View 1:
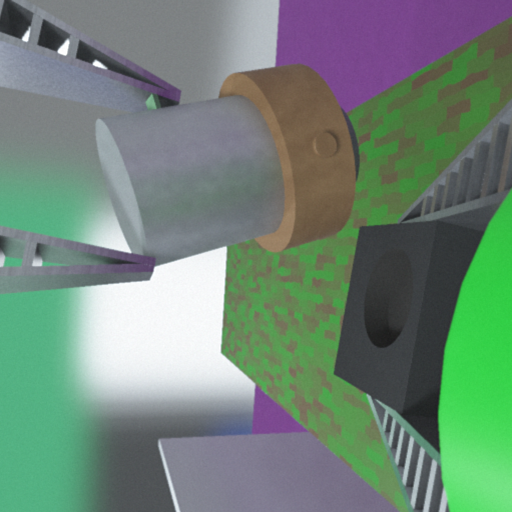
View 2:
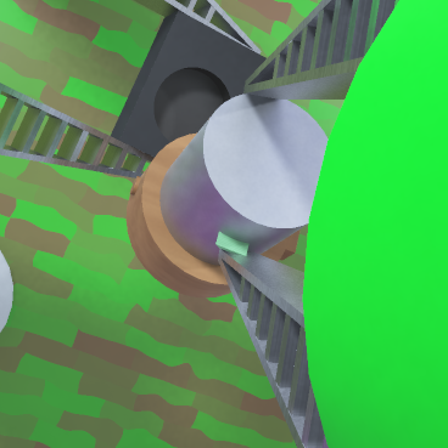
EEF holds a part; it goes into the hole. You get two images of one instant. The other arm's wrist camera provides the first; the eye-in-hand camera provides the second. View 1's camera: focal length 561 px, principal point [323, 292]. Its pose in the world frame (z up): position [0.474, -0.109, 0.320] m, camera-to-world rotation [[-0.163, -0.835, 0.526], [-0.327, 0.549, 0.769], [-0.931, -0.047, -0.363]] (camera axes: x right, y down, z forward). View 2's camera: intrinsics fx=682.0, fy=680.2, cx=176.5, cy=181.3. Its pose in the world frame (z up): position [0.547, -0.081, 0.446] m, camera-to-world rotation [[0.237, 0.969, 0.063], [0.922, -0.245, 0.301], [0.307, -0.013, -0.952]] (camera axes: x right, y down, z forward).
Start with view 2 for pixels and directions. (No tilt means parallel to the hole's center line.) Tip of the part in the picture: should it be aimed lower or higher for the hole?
higher
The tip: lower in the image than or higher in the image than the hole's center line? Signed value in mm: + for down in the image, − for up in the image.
34
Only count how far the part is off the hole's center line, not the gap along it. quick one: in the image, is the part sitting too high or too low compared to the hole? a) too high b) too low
b
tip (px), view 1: [333, 148]
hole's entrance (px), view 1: [386, 297]
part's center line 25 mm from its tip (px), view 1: [237, 170]
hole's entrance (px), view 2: [193, 108]
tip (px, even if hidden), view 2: [190, 231]
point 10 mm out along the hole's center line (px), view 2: [204, 108]
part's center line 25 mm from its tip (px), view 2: [225, 200]
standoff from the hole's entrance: 16 mm
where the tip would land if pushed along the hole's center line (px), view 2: [173, 222]
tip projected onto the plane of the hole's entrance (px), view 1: [393, 164]
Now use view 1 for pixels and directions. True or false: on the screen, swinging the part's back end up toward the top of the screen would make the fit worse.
False
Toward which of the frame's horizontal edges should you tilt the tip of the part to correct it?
Toward the bottom edge
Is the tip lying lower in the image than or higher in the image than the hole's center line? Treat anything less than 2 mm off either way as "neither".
higher
